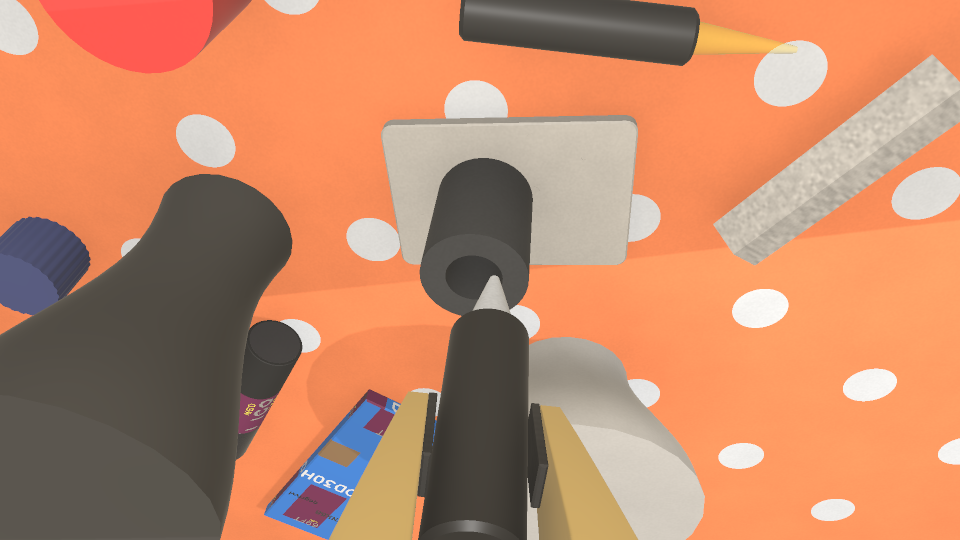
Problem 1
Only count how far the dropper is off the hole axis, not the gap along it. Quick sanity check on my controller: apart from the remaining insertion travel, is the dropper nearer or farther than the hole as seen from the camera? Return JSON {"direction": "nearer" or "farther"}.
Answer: {"direction": "nearer"}
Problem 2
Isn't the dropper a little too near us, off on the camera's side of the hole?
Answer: Yes
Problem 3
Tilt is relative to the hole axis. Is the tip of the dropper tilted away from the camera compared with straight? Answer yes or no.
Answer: yes
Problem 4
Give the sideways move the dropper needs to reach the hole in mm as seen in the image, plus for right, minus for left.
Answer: -5 mm
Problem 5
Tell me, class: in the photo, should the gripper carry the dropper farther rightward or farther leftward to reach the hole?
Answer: It should carry it farther leftward.
